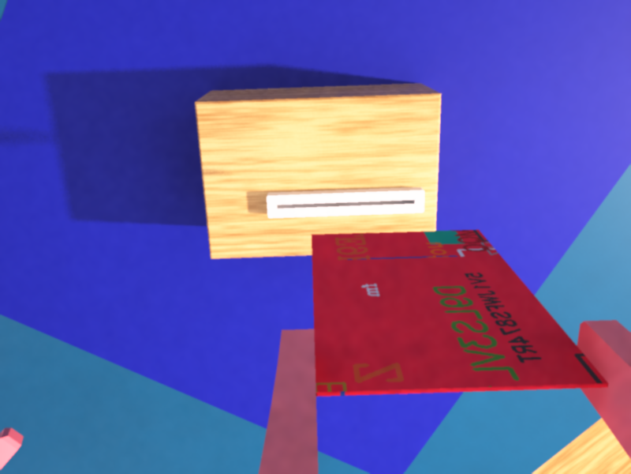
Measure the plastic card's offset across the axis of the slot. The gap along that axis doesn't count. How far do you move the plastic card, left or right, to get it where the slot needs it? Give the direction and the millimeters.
13.4 mm left
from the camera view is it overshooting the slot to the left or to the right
to the right
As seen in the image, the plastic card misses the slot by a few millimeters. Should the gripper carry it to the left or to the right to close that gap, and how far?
To the left, 13.4 mm
